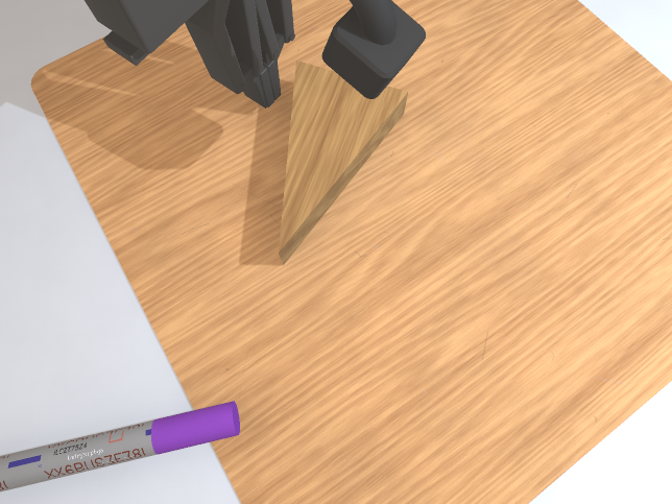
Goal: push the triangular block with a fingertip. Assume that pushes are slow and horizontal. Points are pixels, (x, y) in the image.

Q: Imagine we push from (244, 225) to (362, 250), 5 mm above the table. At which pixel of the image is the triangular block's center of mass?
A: (330, 139)

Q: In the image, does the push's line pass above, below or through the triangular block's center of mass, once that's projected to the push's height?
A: Below it

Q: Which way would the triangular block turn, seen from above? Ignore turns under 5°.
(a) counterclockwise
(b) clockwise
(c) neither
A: a
